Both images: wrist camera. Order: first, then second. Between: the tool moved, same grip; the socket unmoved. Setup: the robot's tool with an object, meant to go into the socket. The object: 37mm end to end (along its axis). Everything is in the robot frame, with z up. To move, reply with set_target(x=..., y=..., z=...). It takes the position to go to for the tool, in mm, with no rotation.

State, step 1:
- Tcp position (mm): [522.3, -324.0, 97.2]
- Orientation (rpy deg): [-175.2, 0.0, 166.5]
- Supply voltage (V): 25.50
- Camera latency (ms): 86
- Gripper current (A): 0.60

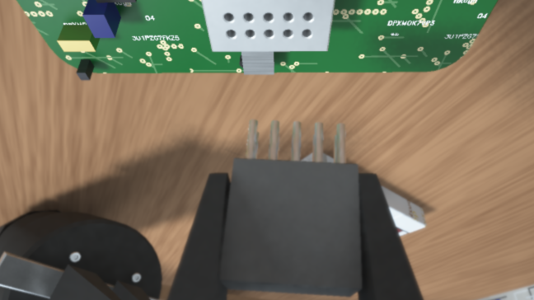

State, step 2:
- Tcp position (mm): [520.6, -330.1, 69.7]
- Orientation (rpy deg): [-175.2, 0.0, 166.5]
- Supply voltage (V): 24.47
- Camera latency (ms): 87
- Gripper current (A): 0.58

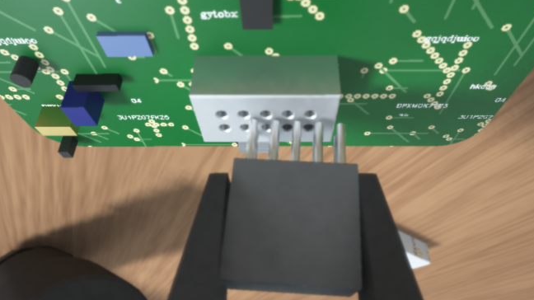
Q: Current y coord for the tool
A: -330.1 mm
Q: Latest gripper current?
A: 0.58 A
